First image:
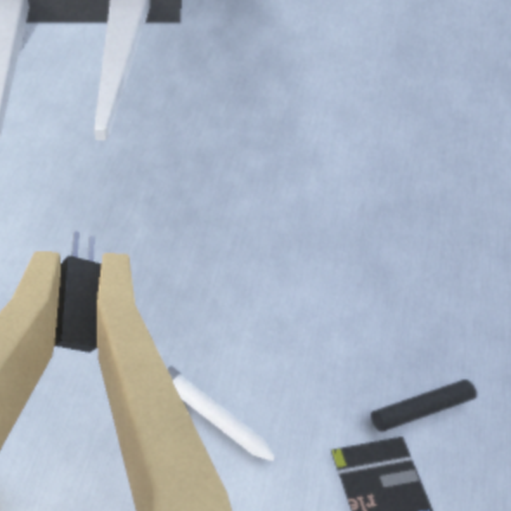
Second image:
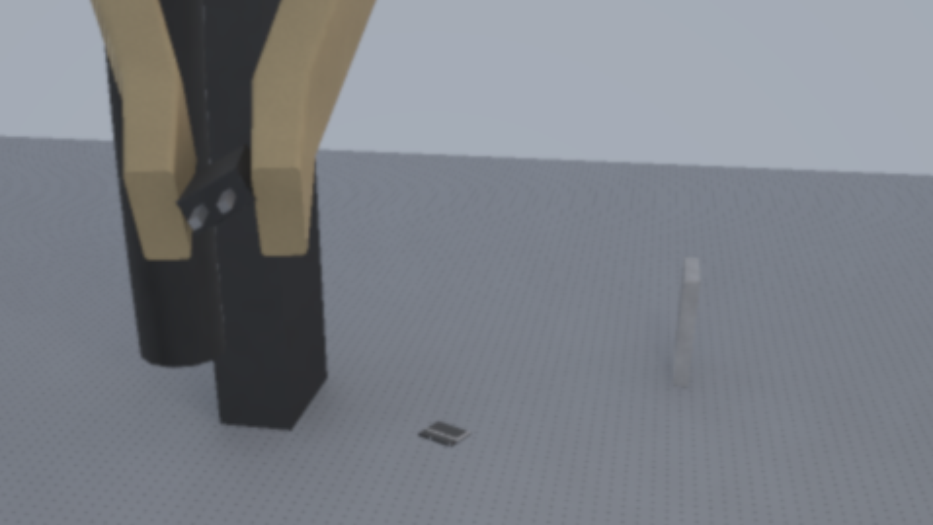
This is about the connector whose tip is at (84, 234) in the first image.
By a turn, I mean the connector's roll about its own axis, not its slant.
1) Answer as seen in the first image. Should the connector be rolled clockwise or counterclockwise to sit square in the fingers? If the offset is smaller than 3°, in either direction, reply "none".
Counterclockwise
